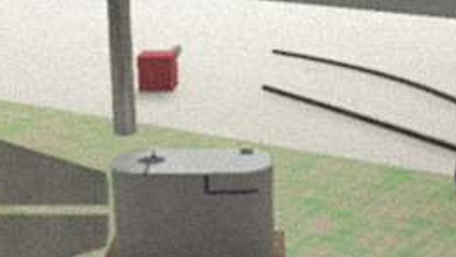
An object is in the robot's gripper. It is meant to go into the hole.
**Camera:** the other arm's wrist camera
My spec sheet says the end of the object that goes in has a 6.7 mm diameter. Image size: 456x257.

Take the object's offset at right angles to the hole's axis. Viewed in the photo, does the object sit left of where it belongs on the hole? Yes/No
Yes
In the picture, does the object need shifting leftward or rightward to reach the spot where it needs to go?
It needs shifting rightward.
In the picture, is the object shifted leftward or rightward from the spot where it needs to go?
It's shifted leftward.
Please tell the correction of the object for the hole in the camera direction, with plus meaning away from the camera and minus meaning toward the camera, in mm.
-27.6 mm
